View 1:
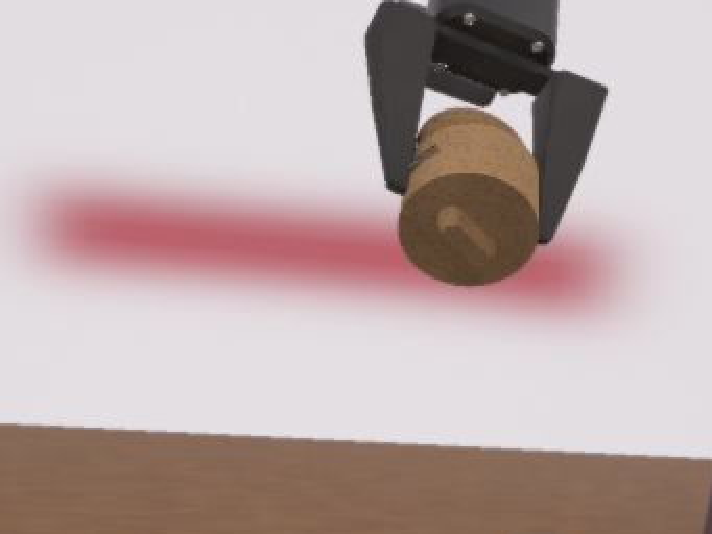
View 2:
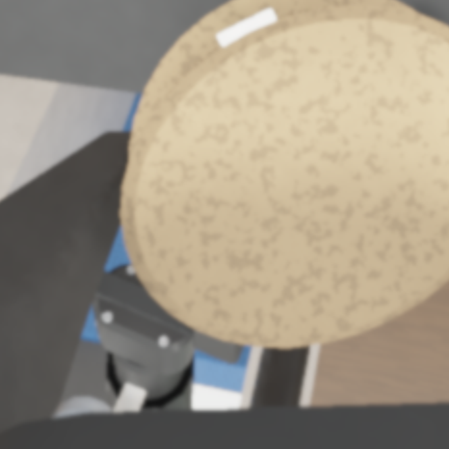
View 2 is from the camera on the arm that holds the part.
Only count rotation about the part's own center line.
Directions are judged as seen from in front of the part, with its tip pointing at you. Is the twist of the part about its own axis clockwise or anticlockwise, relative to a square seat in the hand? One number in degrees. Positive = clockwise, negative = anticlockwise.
24
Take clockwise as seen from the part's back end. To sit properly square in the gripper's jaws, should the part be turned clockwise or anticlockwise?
Clockwise
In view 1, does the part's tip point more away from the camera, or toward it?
Toward
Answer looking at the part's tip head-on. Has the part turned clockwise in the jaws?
Yes
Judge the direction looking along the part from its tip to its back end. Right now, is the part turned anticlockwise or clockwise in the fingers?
Clockwise
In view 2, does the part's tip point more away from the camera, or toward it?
Away
